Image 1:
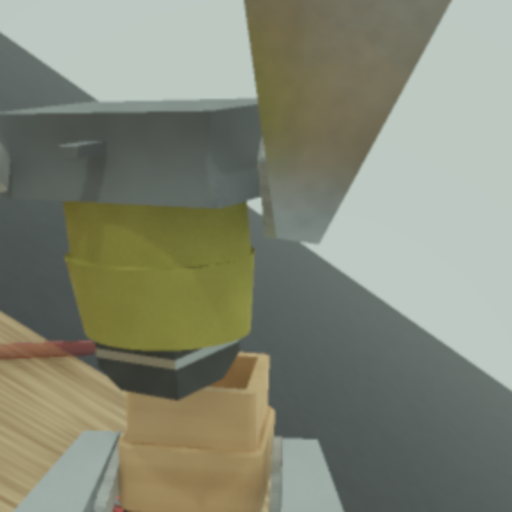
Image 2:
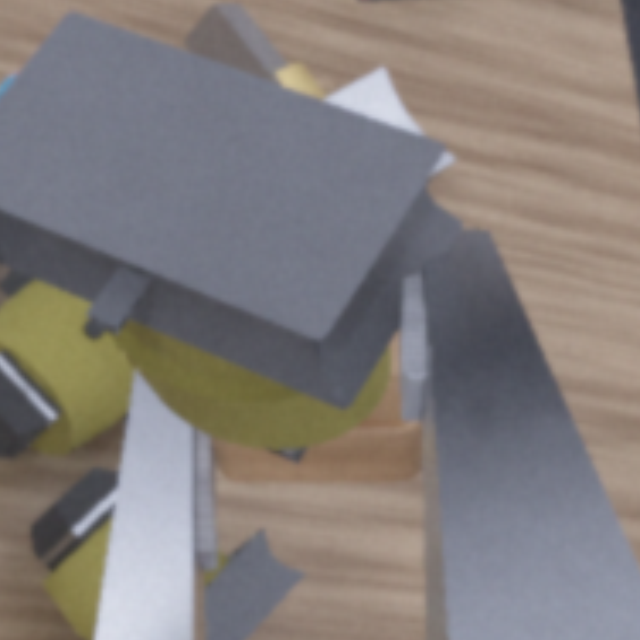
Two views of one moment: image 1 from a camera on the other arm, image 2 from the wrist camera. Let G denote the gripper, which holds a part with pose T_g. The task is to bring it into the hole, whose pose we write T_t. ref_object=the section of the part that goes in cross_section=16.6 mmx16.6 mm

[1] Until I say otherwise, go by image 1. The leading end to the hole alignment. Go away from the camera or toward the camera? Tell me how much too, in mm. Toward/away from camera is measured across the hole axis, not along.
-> away, 14.3 mm

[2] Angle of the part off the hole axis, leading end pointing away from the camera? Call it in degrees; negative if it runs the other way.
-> -1

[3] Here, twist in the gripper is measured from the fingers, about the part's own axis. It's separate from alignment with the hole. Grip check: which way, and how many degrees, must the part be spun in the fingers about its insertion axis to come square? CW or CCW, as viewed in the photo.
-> CCW 28°

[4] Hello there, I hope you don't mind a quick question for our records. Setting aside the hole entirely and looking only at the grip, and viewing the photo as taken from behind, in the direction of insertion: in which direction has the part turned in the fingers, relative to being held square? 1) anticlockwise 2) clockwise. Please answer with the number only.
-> 2

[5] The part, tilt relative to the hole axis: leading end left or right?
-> right

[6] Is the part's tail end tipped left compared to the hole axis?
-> yes

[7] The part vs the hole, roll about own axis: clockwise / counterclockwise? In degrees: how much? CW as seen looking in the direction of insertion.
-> clockwise, 29°

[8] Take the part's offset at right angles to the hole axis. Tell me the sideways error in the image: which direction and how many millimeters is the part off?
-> Left, 4.9 mm

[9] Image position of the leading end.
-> (172, 384)

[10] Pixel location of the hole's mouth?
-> (201, 368)

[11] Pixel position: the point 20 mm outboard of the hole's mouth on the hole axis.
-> (202, 259)

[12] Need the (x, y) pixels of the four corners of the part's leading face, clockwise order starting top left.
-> (120, 390), (168, 369), (223, 378), (178, 400)

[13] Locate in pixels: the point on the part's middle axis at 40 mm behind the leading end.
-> (145, 134)

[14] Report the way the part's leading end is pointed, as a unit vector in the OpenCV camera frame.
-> [0.06, 0.92, 0.39]

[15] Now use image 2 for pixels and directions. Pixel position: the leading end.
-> (281, 394)

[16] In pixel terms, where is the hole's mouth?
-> (309, 293)

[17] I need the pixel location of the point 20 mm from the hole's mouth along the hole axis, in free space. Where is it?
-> (293, 193)

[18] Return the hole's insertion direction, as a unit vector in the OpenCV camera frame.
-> [0.03, 0.57, 0.82]

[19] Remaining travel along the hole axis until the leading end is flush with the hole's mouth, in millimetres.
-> 1.9 mm

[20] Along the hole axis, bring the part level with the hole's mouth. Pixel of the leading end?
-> (282, 403)

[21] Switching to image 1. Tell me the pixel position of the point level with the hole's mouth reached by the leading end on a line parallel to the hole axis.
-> (172, 395)

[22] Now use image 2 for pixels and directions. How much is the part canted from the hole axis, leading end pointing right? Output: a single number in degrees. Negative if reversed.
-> 6

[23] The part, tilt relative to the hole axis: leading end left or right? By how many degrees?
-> right, 6°
